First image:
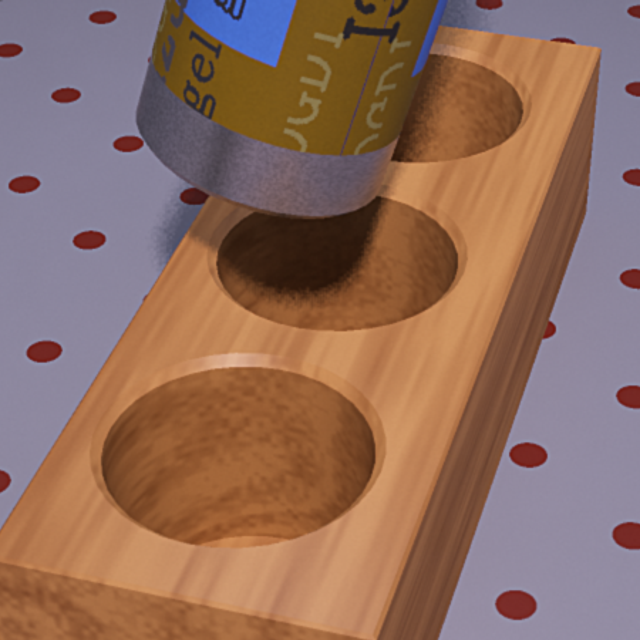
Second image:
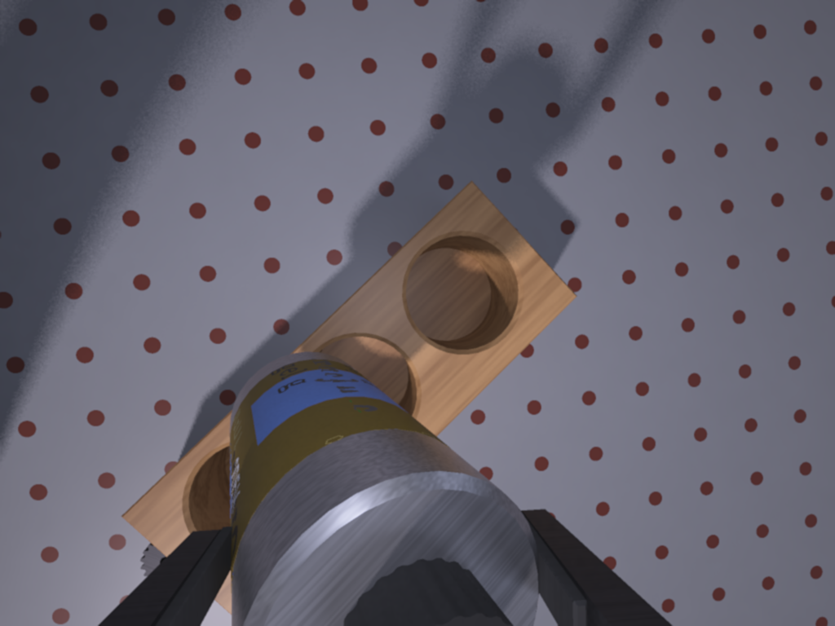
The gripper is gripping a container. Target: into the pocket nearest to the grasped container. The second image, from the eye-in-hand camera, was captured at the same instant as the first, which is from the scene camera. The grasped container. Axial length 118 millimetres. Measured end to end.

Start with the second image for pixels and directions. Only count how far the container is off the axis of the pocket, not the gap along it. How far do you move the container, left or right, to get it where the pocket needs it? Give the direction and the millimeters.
19.4 mm right
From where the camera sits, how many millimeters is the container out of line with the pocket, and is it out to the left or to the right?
19.4 mm, to the left
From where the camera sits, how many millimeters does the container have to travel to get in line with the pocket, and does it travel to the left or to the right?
19.4 mm, to the right
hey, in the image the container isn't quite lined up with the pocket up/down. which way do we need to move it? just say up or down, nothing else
up
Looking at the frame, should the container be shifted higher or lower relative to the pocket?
Higher
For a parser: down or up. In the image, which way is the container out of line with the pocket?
down
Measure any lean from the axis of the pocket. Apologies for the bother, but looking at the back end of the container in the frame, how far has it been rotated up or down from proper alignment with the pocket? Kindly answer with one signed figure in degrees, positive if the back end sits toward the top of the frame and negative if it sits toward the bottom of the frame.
-4°
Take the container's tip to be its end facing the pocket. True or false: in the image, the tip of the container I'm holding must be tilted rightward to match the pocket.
True
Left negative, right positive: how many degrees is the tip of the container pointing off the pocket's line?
-17°
